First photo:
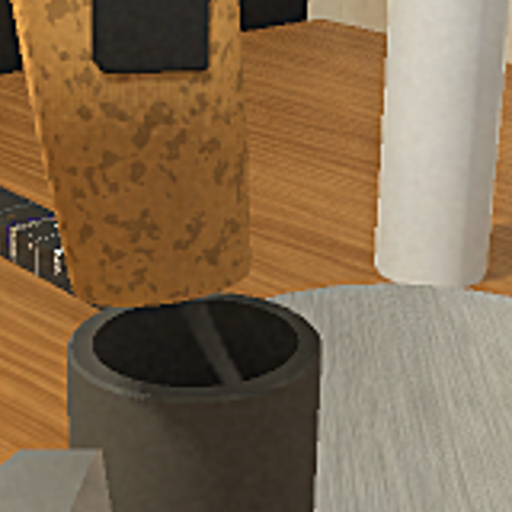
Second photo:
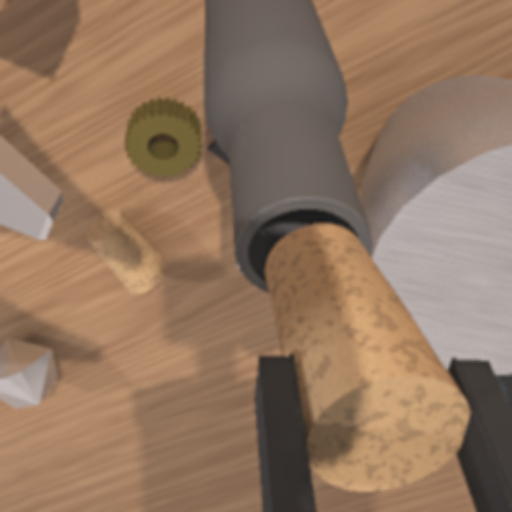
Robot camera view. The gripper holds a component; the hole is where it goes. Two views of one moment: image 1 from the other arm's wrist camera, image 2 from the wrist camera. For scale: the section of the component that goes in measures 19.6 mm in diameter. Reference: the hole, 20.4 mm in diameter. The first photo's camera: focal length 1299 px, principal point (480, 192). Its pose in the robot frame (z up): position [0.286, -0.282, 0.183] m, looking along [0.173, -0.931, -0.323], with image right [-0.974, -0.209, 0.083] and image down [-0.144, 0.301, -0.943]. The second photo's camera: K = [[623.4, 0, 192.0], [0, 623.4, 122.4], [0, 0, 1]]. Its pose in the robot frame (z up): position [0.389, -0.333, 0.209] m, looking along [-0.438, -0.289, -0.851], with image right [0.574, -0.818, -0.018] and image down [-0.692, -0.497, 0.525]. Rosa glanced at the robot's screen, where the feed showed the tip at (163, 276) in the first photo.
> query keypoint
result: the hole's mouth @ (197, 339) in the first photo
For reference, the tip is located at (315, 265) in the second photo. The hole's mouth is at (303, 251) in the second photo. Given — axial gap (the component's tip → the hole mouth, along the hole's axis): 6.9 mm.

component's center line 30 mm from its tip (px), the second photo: (379, 415)
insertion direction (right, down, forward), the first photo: [-0.08, 0.94, 0.32]
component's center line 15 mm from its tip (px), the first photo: (144, 128)

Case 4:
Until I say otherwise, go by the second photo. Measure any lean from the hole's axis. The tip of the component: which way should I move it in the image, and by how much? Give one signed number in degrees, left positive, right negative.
-8°

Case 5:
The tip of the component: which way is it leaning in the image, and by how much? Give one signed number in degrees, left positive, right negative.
8°

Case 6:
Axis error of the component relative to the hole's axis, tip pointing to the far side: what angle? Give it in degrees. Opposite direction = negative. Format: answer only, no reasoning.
4

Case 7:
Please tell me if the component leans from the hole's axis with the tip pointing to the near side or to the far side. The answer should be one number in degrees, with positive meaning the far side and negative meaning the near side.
4
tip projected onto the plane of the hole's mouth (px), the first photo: (162, 339)
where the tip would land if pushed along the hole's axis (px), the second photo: (309, 238)

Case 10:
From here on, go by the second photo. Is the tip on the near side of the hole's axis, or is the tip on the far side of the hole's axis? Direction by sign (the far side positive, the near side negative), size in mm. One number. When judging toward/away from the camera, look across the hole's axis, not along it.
-3.0

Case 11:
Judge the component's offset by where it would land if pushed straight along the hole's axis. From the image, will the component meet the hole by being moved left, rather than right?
Yes

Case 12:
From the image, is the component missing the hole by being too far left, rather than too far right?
No
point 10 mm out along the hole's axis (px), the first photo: (198, 248)

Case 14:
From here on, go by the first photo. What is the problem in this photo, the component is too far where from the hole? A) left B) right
A

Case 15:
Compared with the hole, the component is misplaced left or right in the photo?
Left

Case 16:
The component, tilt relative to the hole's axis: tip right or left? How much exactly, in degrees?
right, 7°

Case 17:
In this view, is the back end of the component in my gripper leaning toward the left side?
Yes
